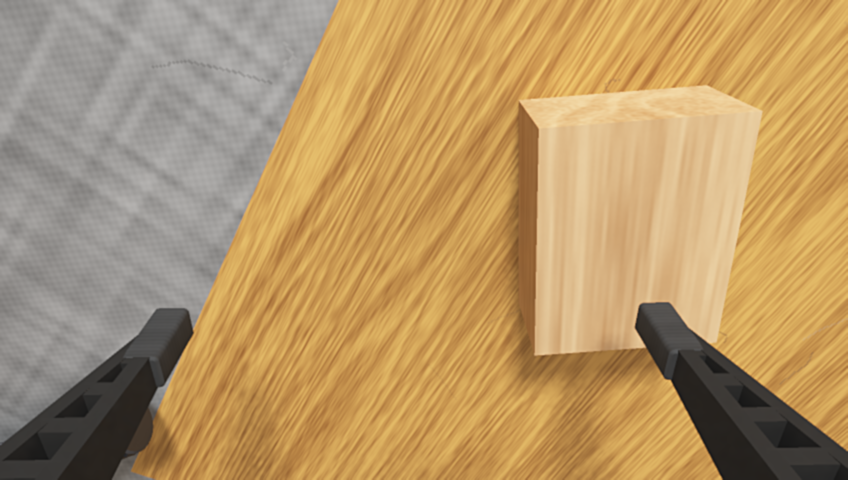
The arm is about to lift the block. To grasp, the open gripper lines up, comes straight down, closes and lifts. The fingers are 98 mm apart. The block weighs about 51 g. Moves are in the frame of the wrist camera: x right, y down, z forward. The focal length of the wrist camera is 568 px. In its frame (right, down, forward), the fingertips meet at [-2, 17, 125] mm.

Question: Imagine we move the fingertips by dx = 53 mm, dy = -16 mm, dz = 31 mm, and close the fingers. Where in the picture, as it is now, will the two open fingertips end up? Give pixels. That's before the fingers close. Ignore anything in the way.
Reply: [431, 245] and [785, 241]

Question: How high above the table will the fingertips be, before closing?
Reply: 13 mm

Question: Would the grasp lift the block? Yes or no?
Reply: Yes

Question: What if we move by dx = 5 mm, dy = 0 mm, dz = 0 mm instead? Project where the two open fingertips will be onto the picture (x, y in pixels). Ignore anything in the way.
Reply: [213, 321] and [656, 315]
